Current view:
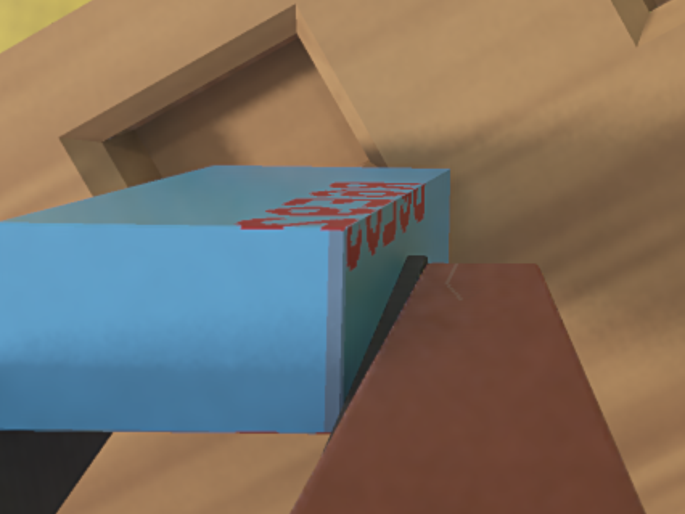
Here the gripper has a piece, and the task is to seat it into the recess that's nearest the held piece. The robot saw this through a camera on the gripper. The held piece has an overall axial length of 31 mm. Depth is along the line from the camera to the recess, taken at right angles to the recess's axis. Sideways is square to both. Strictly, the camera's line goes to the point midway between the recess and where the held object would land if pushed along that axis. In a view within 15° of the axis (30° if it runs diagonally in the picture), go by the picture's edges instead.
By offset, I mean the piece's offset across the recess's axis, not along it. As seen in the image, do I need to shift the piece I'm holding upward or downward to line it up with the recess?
upward
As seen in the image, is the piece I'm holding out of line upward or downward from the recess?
downward
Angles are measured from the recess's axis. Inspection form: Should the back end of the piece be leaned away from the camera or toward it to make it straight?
The back end should be leaned 9.9° away from the camera.
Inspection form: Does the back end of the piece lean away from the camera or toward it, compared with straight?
The back end leans 9.9° toward the camera.
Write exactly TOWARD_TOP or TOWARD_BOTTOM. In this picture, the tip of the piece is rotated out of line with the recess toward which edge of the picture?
TOWARD_BOTTOM
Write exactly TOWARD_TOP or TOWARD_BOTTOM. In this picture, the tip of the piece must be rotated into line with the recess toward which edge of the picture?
TOWARD_TOP
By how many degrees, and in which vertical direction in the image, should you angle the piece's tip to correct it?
3.4° up
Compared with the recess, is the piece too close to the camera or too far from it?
Too close
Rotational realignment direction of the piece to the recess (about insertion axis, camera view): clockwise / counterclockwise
counterclockwise
